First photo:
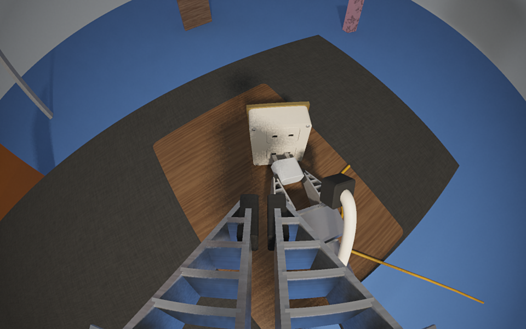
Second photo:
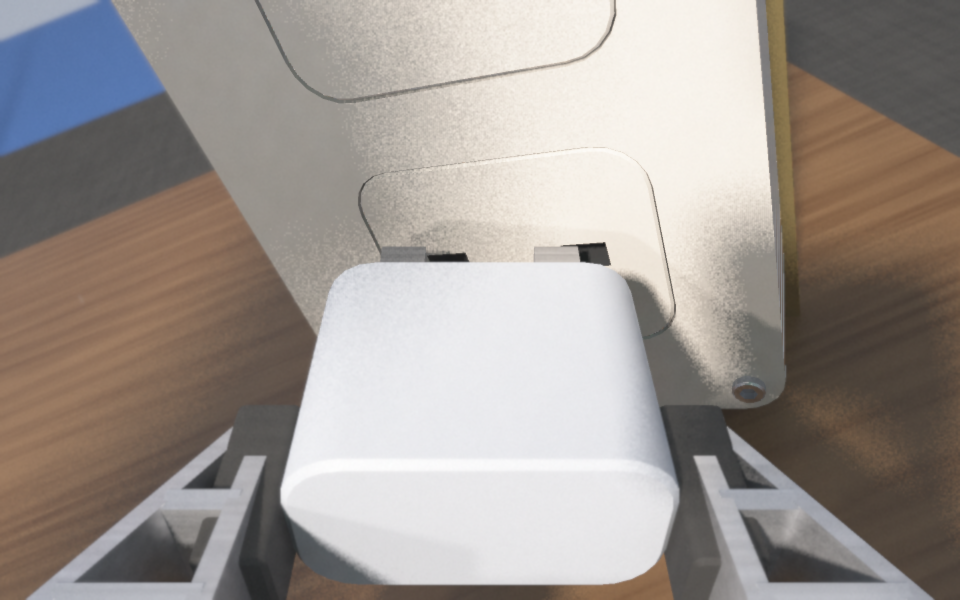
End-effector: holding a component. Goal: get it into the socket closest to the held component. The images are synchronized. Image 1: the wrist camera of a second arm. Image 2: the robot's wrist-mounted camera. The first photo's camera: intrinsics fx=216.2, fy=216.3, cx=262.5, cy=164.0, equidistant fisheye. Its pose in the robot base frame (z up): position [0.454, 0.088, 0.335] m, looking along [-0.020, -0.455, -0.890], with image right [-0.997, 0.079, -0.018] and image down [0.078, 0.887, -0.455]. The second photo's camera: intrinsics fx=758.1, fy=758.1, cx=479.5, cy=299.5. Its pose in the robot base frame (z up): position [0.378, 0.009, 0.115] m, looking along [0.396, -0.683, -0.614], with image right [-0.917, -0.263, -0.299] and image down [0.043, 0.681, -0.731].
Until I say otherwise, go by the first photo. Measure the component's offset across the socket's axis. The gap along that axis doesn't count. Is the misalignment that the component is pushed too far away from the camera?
No
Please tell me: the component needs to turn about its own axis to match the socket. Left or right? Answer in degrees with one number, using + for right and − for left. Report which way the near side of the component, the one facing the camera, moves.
-17
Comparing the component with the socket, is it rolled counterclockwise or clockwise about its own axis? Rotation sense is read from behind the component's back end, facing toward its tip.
Clockwise
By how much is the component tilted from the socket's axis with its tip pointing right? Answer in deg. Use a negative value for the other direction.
-16
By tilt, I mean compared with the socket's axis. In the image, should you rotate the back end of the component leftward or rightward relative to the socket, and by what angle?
Leftward, 16°
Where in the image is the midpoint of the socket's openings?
(281, 153)
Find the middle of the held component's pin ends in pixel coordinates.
(279, 154)
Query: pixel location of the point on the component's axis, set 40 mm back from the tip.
(290, 176)
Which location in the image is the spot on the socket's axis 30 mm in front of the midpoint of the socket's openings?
(283, 170)
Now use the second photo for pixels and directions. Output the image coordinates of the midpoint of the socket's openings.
(515, 260)
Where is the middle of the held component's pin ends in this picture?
(480, 255)
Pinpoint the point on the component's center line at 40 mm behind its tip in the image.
(480, 478)
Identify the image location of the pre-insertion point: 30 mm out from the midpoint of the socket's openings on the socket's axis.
(460, 414)
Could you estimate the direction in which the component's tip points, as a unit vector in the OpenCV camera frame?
[0.00, -0.64, 0.77]
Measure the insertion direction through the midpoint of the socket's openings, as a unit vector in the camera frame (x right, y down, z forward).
[0.26, -0.68, 0.68]
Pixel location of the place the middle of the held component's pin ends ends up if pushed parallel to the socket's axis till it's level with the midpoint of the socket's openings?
(486, 239)
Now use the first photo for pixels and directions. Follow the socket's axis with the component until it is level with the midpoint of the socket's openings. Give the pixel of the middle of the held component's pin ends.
(279, 152)
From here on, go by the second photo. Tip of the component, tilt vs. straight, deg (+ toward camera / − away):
-9°
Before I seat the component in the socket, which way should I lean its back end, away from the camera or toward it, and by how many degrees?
Away from the camera, by 9 degrees.
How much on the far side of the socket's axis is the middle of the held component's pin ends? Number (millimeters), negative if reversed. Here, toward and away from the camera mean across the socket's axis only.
-1.9
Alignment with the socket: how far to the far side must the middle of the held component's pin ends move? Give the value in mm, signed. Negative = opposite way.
1.9
